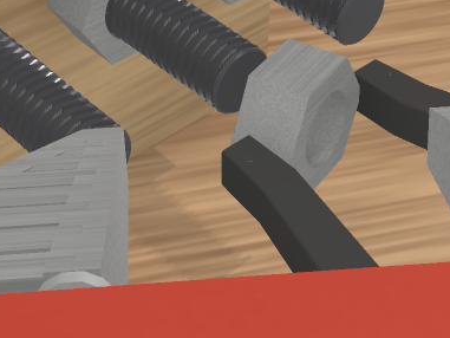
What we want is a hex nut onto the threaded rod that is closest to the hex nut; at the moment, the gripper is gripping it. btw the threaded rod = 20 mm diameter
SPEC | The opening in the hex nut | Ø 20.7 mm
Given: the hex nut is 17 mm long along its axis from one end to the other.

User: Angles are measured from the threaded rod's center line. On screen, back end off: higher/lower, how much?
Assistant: Higher, 13°

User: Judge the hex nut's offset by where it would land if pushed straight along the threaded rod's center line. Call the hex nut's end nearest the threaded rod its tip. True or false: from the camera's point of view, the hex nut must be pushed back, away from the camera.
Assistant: False

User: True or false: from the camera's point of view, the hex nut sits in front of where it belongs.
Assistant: False

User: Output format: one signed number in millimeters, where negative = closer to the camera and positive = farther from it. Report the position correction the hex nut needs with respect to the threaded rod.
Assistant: -2

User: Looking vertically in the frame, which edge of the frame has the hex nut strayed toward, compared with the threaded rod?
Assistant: The bottom edge

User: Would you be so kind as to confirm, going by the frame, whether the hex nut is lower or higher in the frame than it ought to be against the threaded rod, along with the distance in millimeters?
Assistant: Lower, 2 mm

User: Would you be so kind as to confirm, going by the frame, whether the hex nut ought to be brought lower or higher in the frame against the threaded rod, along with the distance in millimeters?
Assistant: Higher, 2 mm

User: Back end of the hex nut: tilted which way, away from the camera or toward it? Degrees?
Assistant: Away from the camera, 6°
